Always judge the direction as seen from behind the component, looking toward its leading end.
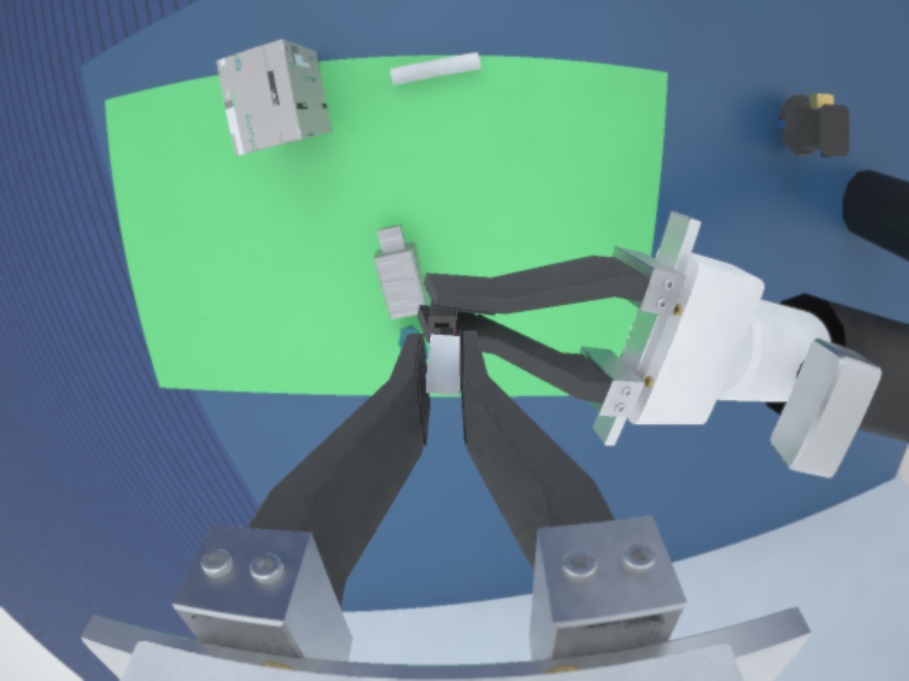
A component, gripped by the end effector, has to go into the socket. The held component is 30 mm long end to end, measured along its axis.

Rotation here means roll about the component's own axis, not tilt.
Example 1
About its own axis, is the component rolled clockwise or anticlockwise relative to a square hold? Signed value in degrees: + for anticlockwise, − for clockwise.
-8
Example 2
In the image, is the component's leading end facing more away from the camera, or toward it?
Away
